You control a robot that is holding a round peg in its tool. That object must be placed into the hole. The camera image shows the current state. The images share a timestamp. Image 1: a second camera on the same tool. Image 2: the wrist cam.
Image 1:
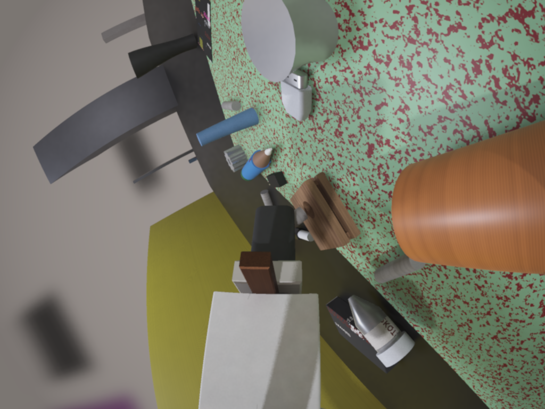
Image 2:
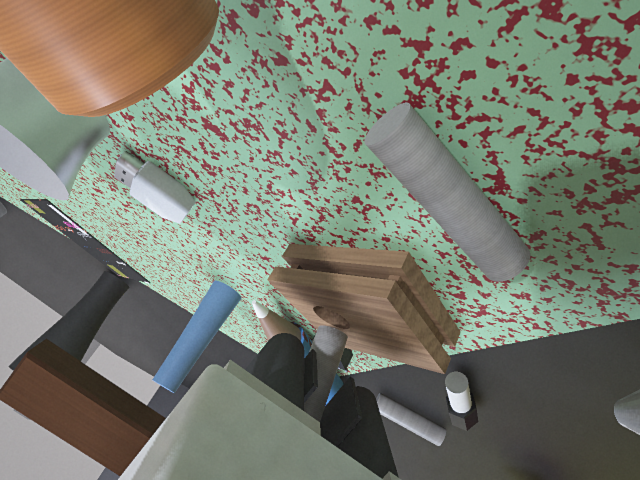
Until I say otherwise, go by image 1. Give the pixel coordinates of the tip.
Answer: (303,212)

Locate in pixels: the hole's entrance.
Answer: (308,209)

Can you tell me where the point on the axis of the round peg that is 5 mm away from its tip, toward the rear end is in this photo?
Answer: (297,217)

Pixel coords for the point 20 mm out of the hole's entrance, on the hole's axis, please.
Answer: (282,225)

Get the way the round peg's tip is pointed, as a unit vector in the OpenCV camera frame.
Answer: [0.80, -0.57, 0.20]

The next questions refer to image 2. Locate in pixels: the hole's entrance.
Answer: (331,317)

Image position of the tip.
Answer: (333,332)

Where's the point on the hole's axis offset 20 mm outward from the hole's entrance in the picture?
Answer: (299,379)

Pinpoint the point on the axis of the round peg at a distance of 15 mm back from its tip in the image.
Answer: (316,381)

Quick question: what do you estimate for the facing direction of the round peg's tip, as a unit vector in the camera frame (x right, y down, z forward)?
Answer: [0.33, -0.82, 0.46]

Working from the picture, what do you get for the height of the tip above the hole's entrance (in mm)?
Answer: 3 mm

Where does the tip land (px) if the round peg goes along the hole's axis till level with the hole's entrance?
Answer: (337,324)

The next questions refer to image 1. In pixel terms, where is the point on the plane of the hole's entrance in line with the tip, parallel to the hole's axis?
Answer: (306,210)

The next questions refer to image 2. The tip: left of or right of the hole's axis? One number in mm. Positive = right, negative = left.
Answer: 2

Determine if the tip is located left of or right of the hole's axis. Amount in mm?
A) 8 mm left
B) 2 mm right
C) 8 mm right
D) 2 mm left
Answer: B

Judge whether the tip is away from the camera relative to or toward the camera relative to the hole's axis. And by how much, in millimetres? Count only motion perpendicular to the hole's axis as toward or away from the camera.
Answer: away, 3 mm

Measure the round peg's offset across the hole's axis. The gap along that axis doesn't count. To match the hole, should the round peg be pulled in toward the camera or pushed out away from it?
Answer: Pulled in

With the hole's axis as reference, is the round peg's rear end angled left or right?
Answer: right
